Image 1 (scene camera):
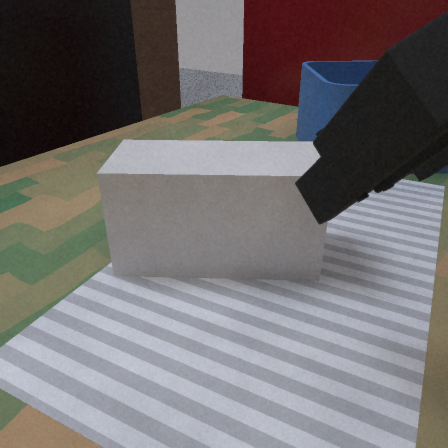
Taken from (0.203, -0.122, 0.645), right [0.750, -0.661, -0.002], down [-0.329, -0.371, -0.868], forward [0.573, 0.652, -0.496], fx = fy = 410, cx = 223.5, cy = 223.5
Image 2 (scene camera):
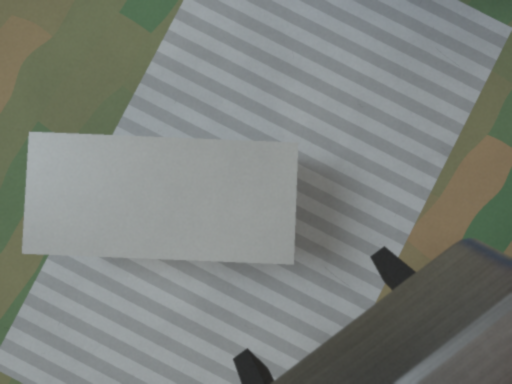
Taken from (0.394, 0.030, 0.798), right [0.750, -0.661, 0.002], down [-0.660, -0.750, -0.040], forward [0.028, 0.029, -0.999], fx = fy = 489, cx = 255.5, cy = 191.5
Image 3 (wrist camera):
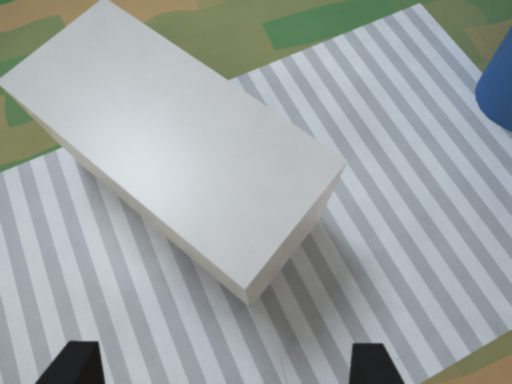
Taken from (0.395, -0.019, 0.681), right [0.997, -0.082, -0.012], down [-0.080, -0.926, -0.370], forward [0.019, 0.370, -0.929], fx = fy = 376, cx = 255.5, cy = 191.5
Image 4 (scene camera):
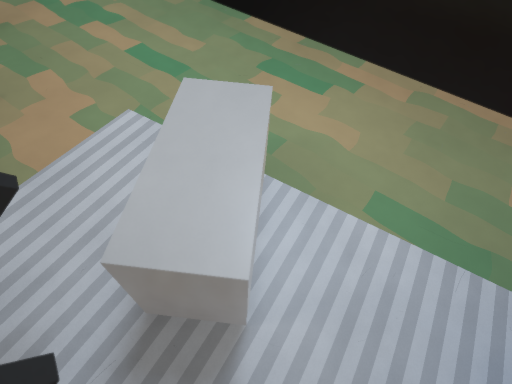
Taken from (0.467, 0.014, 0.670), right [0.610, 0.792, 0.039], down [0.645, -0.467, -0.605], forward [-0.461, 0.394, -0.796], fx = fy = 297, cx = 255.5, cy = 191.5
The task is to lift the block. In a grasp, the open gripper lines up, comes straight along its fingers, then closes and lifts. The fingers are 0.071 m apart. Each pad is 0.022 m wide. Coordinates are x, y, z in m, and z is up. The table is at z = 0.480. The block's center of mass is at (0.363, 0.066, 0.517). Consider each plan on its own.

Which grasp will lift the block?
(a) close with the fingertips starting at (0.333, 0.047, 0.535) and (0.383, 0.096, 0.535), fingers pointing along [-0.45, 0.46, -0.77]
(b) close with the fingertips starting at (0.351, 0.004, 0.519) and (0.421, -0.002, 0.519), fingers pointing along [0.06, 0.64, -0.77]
(a)

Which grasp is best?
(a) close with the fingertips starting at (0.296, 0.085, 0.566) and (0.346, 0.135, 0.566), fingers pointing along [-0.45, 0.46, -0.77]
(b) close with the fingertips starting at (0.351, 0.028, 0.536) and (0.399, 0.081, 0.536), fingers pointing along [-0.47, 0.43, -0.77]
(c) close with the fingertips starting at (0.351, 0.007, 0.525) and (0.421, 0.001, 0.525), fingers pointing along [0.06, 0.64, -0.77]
(b)

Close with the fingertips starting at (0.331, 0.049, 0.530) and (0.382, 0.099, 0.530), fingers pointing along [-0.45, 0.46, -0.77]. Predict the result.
It's held firmly, and lifts cleanly.

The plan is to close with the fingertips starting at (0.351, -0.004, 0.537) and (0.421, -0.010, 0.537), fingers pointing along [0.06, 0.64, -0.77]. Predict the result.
It slips out as the fingers close.

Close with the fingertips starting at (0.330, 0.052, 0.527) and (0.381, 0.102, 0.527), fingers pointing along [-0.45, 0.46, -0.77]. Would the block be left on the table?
No

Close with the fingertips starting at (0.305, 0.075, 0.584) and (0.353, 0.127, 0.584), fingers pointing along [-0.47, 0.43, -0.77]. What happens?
The fingers miss it, and close on air.

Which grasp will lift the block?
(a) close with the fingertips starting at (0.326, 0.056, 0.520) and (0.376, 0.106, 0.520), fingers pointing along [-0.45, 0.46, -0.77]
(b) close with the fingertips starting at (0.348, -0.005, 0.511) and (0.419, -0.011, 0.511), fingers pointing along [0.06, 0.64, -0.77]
(a)
